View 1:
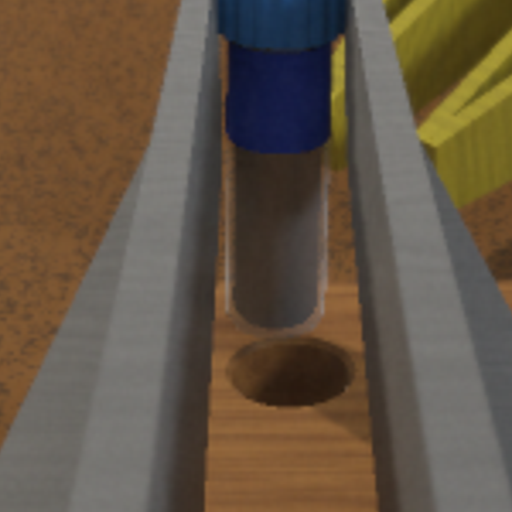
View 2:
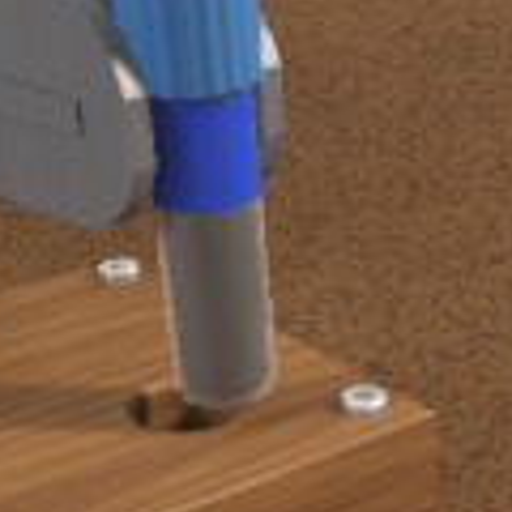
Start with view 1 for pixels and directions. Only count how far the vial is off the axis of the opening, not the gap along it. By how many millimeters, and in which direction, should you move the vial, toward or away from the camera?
5.4 mm toward the camera

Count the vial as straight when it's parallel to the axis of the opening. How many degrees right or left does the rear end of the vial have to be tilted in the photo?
2° left.

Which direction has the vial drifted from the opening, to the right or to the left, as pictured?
It has drifted to the left.

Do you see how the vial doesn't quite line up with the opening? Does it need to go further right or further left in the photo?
It needs to go further right.
